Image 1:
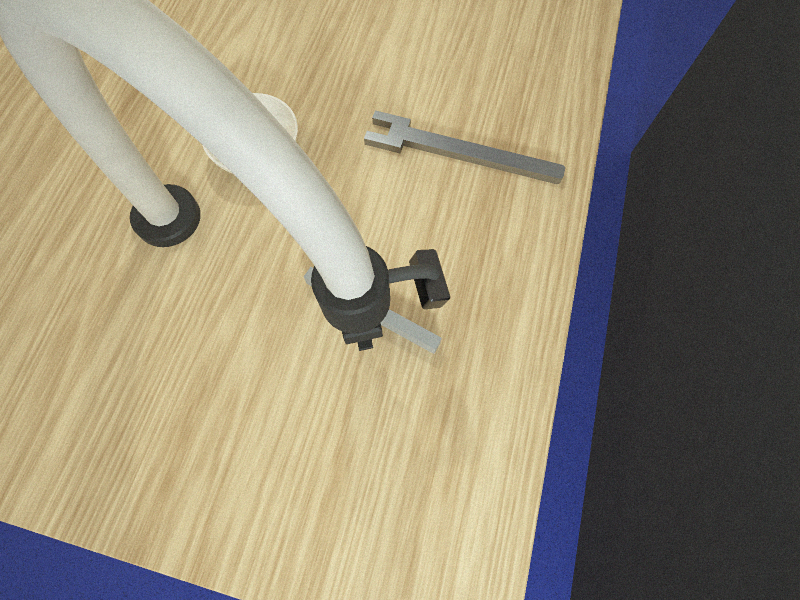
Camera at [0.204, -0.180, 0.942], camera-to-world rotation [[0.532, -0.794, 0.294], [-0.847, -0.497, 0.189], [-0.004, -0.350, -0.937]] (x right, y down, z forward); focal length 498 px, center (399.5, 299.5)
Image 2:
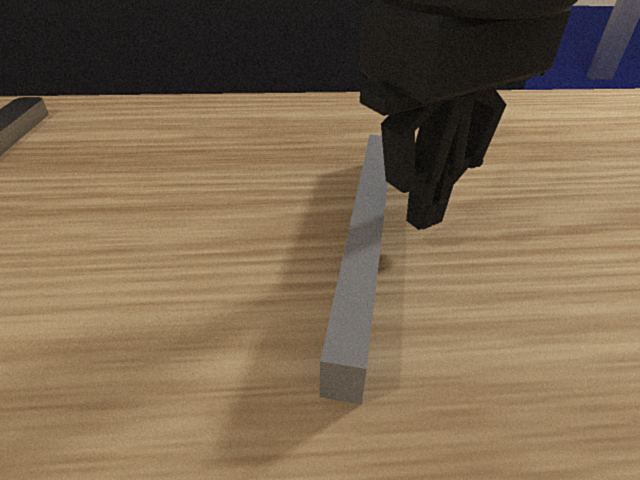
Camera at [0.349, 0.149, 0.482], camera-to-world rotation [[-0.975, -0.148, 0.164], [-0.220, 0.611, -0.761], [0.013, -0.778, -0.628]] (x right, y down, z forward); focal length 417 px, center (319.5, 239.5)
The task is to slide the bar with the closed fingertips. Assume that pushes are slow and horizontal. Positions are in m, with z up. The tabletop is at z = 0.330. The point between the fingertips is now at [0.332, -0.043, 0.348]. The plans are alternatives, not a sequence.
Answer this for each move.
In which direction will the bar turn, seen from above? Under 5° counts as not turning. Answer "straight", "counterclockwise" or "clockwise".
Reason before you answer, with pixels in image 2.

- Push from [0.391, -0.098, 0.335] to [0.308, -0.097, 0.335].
Center of mass: [366, 229]
Path: [337, 177] to [461, 193]
Looking along the push, its line passes 0.063 m left of the center of mass.
Pushing on the left turns it clockwise.
Answer: clockwise

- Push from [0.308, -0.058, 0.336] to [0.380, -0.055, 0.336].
Center of mass: [366, 229]
Path: [464, 228] to [340, 214]
Looking along the push, its line passes 0.020 m right of the center of mass.
Pushing on the right turns it counterclockwise.
Answer: counterclockwise

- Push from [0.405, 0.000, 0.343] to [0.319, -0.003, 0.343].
Center of mass: [366, 229]
Path: [272, 256] to [448, 280]
Looking along the push, its line passes 0.034 m right of the center of mass.
Pushing on the right turns it counterclockwise.
Answer: counterclockwise

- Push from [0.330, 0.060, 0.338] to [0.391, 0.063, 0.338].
Center of mass: [366, 229]
Path: [416, 403] to [258, 375]
Looking along the push, its line passes 0.096 m left of the center of mass.
Pushing on the left turns it clockwise.
Answer: clockwise

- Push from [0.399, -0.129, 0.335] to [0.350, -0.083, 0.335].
Center of mass: [366, 229]
Path: [333, 155] to [394, 197]
Looking along the push, its line passes 0.043 m left of the center of mass.
Pushing on the left turns it clockwise.
Answer: clockwise
